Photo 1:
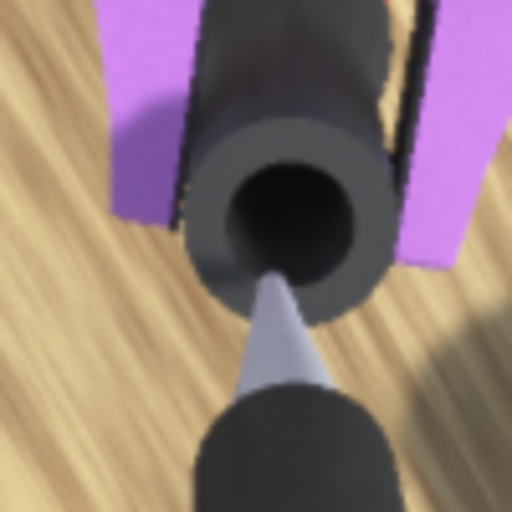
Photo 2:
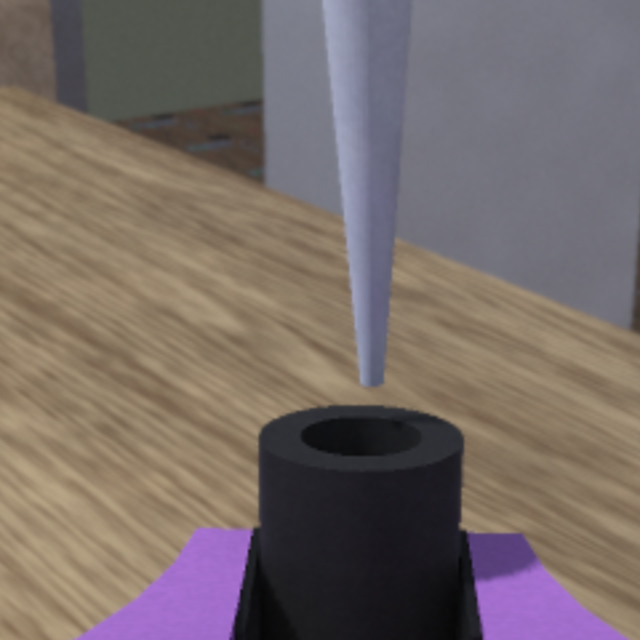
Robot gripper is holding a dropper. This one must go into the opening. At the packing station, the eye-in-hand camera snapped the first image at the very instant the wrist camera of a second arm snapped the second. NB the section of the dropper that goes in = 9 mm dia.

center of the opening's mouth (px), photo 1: (290, 224)
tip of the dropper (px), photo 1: (271, 285)
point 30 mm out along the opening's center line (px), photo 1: (293, 335)
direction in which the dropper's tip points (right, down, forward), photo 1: [-0.07, -0.34, 0.94]
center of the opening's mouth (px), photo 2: (361, 436)
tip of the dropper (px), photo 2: (372, 383)
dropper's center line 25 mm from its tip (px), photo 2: (368, 60)
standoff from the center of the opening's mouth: 3.1 mm
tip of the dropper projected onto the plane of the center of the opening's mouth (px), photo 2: (371, 420)
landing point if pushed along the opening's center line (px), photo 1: (271, 274)

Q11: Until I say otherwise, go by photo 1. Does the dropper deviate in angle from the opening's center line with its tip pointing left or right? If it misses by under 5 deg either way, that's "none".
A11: none

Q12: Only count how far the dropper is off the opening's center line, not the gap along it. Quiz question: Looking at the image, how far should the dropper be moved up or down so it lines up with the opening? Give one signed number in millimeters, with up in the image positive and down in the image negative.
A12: +3.7 mm
